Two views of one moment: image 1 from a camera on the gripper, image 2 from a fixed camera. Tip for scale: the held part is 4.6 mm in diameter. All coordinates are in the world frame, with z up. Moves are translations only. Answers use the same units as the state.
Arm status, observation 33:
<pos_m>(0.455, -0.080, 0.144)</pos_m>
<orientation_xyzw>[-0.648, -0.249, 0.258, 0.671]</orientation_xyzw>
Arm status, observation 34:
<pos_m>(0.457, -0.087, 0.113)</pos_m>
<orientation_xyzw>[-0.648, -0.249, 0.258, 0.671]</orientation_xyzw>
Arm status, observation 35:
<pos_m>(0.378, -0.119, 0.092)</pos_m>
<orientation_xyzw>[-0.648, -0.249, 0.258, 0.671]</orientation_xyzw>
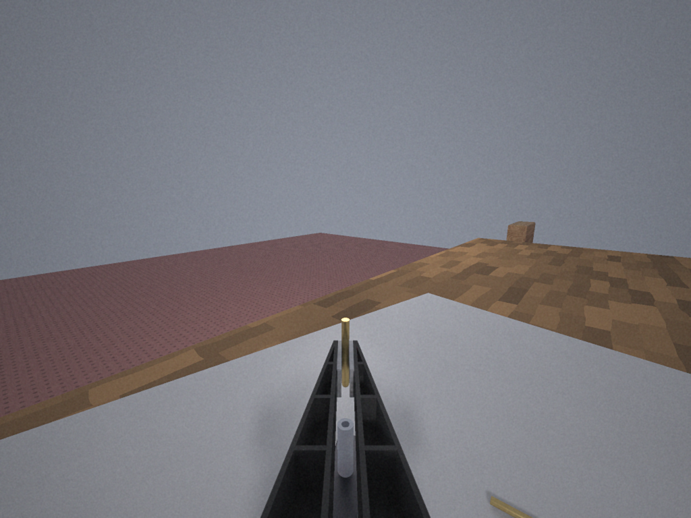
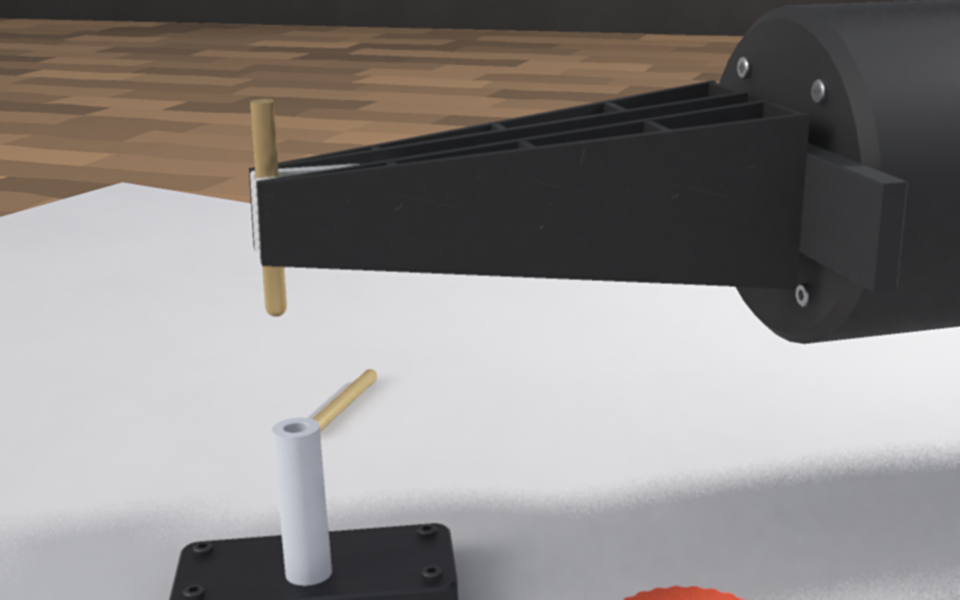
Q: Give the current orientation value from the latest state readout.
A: [-0.648, -0.249, 0.258, 0.671]
